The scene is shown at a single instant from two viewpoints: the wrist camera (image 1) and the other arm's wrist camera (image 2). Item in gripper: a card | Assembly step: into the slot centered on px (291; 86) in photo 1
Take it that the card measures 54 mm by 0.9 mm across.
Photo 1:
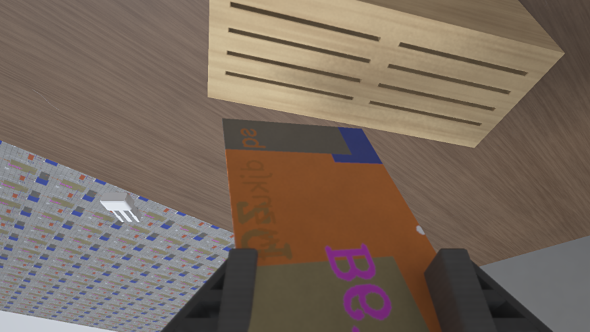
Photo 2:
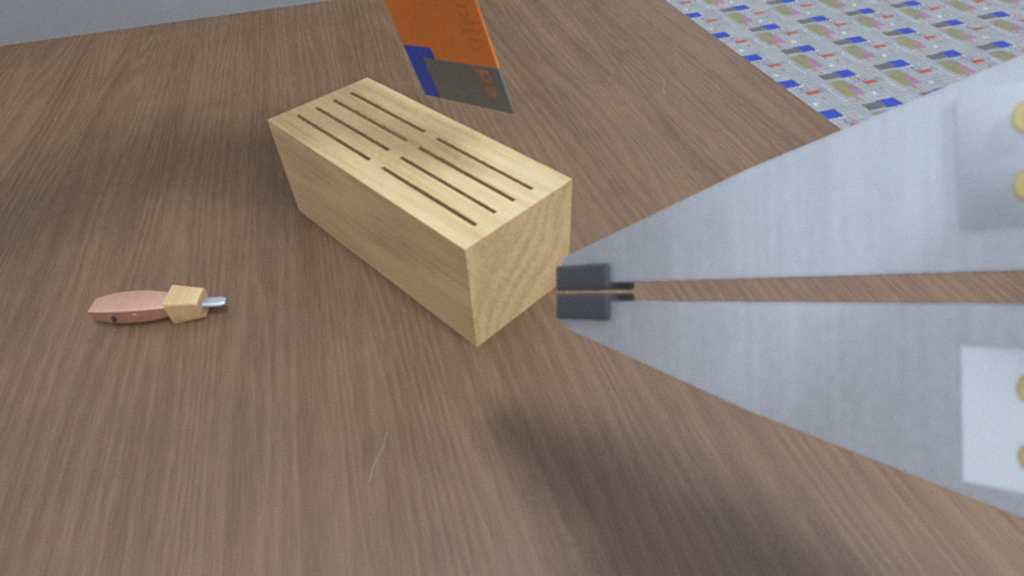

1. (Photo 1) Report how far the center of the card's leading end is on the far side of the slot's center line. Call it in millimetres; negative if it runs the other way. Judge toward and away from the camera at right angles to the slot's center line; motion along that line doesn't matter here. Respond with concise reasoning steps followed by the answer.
Photo 1: tip at (296, 124), slot at (291, 86)
Photo 2: tip at (466, 103), slot at (481, 161)
Let g be the gap along the axis, d the offset away from photo 1's camera, and s the offset to the right in photo 1
s ≈ 2.9 mm
In photo 1 it looks 13.4 mm out along the axis: 0.61 g + 0.8 d - 0.01 s = 13.4
In photo 2 it looks 21.2 mm out along the axis: 0.84 g + 0.41 d + 0.34 s = 21.2
Solving: g = 25.3 mm, d = -2.5 mm
Answer: -2.5

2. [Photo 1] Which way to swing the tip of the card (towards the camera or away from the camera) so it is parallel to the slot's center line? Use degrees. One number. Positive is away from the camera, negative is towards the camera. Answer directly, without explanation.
-7

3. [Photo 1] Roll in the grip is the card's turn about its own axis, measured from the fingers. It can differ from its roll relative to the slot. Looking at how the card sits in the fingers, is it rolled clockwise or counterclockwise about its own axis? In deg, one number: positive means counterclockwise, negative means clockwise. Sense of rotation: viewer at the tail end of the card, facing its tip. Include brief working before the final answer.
Across its tip, its midline runs from (226, 119) to (358, 129)
Square in the fingers, that would run from (226, 134) to (362, 115)
So it's rolled about 15° clockwise
Answer: -15

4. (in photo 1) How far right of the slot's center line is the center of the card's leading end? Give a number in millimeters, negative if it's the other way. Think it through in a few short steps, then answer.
Tip at (296, 124), slot at (291, 86)
Gap along the axis ≈ 25.0 mm
Pushed straight in, it lands at (298, 82)
Its miss has a component of 6.9 px right
Scale that way ≈ 2.39 px/mm
Offset = 6.9 / 2.39 = 2.9 mm
Answer: 2.9

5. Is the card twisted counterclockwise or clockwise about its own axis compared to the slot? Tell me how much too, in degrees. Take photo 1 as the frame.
Clockwise, 2 degrees

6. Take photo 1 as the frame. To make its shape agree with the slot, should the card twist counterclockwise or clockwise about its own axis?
Counterclockwise

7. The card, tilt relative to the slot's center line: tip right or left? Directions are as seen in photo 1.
Left
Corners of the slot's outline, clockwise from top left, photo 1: (227, 71), (352, 97), (351, 100), (226, 75)
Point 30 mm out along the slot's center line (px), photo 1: (288, 137)
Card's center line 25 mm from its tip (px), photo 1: (314, 171)
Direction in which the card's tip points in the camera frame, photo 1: [-0.23, -0.67, 0.70]
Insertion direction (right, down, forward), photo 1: [0.03, -0.77, 0.64]
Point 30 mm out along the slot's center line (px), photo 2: (475, 89)
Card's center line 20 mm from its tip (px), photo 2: (446, 51)
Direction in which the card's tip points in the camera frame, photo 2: [0.31, 0.71, 0.64]
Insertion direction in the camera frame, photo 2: [0.04, 0.71, 0.70]
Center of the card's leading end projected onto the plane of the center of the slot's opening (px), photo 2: (472, 162)
